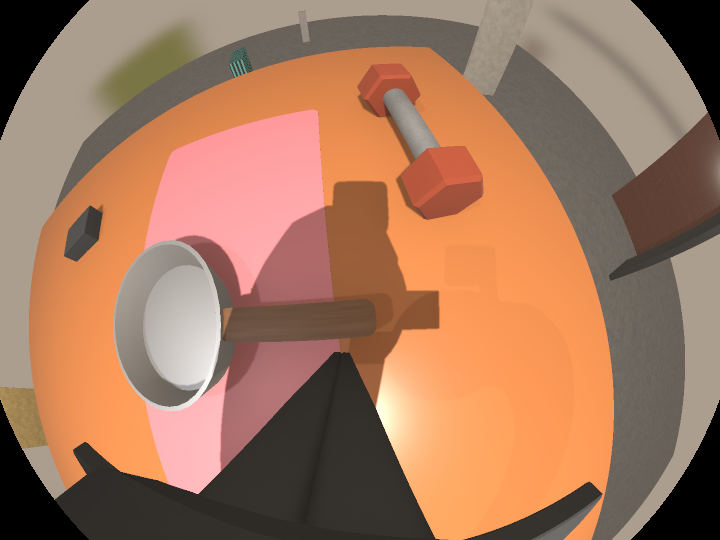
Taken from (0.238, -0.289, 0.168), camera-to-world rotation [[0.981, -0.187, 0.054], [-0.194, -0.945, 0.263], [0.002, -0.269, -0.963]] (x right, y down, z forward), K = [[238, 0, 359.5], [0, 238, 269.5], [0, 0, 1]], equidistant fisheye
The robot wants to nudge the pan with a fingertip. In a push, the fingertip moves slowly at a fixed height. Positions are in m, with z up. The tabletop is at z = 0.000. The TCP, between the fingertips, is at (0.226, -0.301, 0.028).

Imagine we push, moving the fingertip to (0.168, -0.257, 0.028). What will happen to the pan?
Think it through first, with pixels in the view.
The push goes from (341, 358) to (242, 301).
In the view, it goes mostly left.
The center of mass is at (180, 326). Projected to the push's height, it's at (166, 324).
The push's line passes above the center of mass.
Pushing left, above the center of mass, turns it counterclockwise.
Answer: It slides, and turns counterclockwise by about 20° (seen from above).
